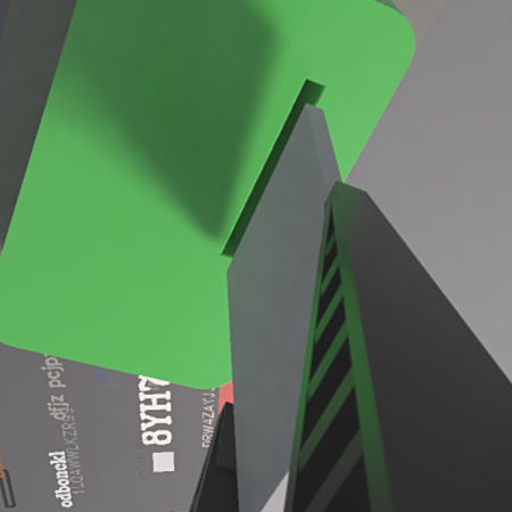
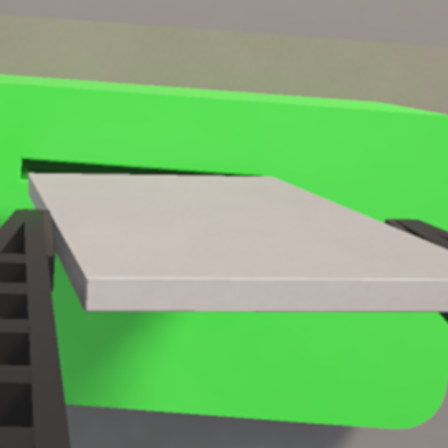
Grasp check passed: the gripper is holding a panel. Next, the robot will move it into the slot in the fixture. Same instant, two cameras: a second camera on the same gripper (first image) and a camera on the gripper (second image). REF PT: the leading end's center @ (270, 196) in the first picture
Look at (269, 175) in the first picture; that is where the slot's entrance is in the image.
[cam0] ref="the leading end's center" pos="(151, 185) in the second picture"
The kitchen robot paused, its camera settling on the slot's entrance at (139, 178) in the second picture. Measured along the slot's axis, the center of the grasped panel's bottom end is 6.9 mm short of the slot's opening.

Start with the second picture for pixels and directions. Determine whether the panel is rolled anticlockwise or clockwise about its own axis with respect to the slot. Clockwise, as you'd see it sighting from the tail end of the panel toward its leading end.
Anticlockwise
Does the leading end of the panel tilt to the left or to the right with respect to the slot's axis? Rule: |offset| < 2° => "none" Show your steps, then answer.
Leading end at (151, 185)
50 mm back along its center line: (250, 256)
If it were straight, that would be at (214, 259)
The difference has a component of 35.8 px to the right
At about 8.25 px/mm, that's 35.8 / 8.25 = 4.3 mm
Its tail end leans asin(4.3 / 50) = 5° that way, so its leading end points to the left
Answer: Left
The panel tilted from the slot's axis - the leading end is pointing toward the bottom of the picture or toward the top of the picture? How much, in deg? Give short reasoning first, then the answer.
Leading end at (151, 185)
50 mm back along its center line: (250, 256)
If it were straight, that would be at (214, 259)
The difference has a component of 3.4 px toward the top of the picture
At about 7.93 px/mm, that's 3.4 / 7.93 = 0.4 mm
Its tail end leans asin(0.4 / 50) = 0° that way
Answer: 0°
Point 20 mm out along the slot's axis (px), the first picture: (279, 225)
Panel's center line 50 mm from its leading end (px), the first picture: (295, 378)
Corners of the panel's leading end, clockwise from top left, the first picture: (305, 102), (322, 108), (241, 275), (226, 271)
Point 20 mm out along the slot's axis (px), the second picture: (156, 199)
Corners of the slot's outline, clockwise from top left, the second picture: (21, 158), (260, 176), (257, 197), (19, 179)
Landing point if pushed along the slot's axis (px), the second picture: (145, 178)
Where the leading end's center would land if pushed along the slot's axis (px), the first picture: (267, 179)
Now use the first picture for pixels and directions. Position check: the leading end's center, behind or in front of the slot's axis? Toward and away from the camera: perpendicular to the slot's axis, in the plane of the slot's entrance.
Behind
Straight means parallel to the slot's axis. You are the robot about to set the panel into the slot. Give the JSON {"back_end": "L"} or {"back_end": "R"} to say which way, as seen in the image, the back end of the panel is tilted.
{"back_end": "L"}
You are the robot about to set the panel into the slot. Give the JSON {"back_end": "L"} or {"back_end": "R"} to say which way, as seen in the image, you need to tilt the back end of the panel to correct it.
{"back_end": "R"}
